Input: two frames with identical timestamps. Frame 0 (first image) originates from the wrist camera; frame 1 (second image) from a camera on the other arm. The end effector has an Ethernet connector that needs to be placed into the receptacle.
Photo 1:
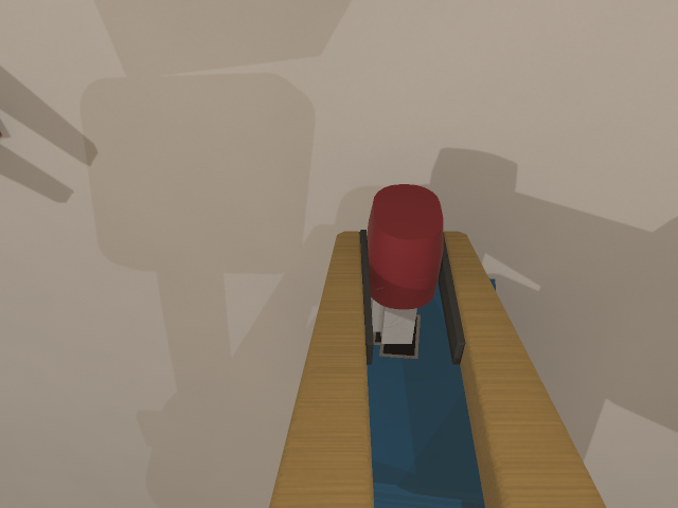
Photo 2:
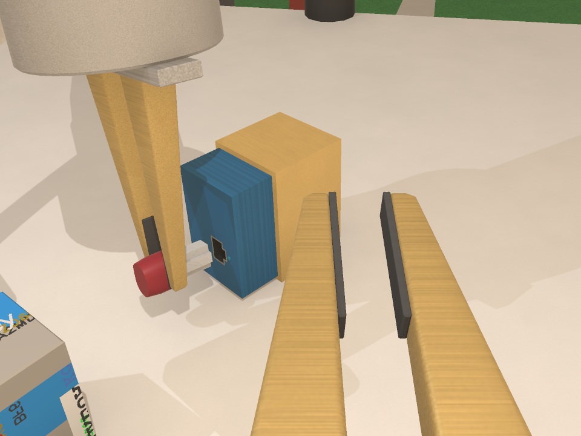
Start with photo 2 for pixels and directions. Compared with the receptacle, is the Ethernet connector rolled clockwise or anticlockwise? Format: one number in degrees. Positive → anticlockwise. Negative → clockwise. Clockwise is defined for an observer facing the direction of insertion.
+9
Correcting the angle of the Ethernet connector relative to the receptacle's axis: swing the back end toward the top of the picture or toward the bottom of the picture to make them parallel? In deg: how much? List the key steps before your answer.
Tip at x=206, y=252
30 mm back along its center line: x=148, y=277
If it were straight, that would be at x=152, y=283
The difference has a component of 7.2 px toward the top of the picture
At about 2.26 px/mm, that's 7.2 / 2.26 = 3.2 mm
Its back end leans asin(3.2 / 30) = 6° that way, so its tip points toward the bottom of the picture
=> down, 6 degrees
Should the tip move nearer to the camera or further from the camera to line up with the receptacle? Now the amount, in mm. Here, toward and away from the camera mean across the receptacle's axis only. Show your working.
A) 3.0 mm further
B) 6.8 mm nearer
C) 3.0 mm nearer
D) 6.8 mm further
Photo 2: tip at x=206, y=252, receptacle at x=217, y=250
Photo 1: tip at x=394, y=323, receptacle at x=400, y=334
Let g be the gap along the axis, d the offset away from photo 2's camera, and s the offset downward in photo 2
s ≈ -1.8 mm
In photo 2 it looks 5.3 mm out along the axis: 0.9 g + 0.44 d = 5.3
In photo 1 it looks -1.3 mm across the axis (right is positive): 0.79 d - 0.61 s = -1.3
Solving: g = 7.4 mm, d = -3.0 mm
=> A
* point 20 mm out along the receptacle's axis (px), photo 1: x=399, y=273
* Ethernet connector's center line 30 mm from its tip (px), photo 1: x=406, y=225
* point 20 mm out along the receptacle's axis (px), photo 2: x=183, y=269
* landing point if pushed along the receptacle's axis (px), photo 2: x=218, y=245
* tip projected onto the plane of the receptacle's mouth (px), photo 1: x=395, y=345
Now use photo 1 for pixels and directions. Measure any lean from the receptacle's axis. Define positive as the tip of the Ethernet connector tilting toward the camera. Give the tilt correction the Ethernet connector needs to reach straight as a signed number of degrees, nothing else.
4
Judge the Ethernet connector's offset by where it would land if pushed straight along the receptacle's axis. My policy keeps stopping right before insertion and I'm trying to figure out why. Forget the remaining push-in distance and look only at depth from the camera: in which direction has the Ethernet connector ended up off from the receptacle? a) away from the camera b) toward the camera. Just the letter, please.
b
